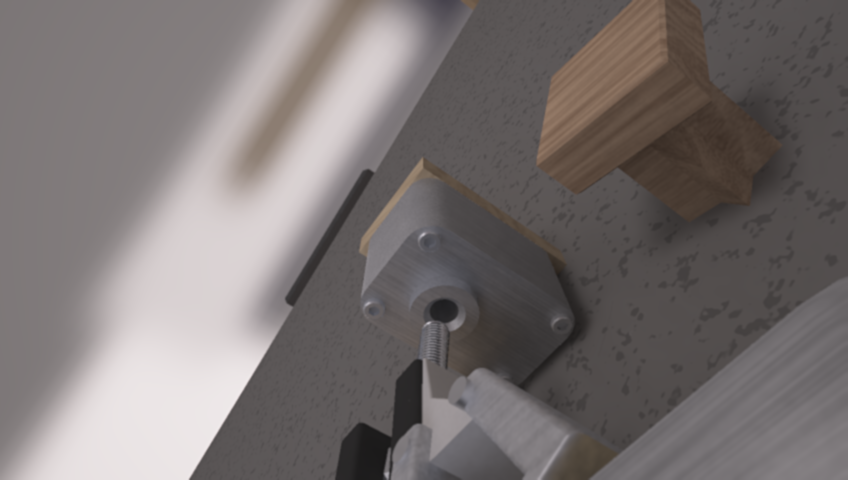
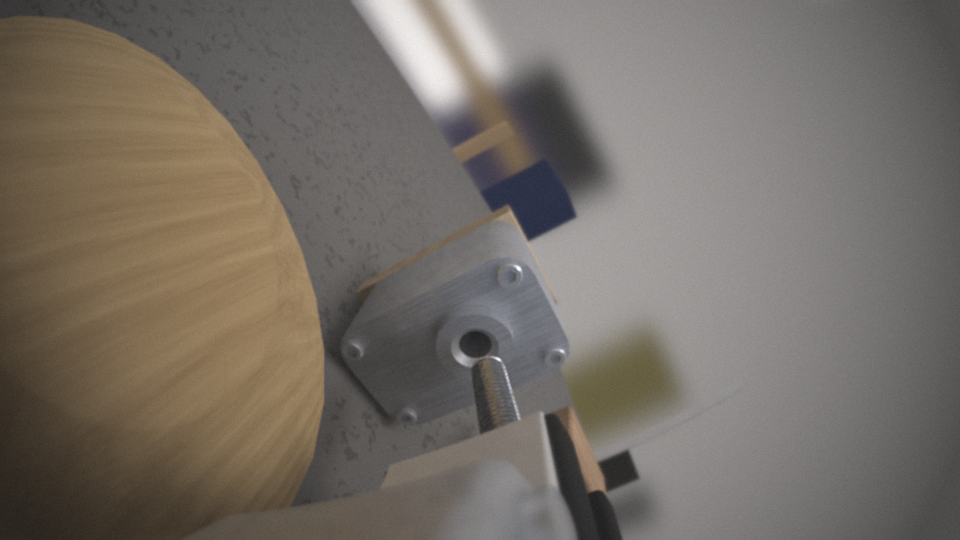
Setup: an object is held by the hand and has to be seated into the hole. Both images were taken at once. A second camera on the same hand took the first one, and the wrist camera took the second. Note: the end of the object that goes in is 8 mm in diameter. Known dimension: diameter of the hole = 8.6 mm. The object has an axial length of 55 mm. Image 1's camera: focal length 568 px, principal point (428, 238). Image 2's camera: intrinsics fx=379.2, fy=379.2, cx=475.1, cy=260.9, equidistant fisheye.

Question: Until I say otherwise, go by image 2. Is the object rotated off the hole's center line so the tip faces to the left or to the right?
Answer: Left
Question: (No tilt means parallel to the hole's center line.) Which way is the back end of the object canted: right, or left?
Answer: It's canted right.
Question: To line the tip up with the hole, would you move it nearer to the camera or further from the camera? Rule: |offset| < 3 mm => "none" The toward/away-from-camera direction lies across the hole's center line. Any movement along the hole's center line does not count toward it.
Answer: none
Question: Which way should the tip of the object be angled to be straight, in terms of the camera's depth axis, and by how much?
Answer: Toward the camera, 3°
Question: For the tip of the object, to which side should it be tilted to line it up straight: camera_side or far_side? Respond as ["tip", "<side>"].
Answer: ["tip", "camera_side"]
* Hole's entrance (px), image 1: (444, 315)
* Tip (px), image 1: (435, 332)
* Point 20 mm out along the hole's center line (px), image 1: (448, 359)
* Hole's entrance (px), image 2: (475, 348)
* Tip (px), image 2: (487, 369)
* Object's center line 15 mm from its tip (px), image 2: (496, 410)
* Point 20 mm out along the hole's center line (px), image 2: (472, 399)
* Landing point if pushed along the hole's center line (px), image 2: (487, 343)
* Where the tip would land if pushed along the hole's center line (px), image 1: (434, 308)
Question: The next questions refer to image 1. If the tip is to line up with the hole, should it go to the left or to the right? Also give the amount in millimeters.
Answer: Right, 2.8 mm
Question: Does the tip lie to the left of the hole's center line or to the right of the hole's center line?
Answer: Left
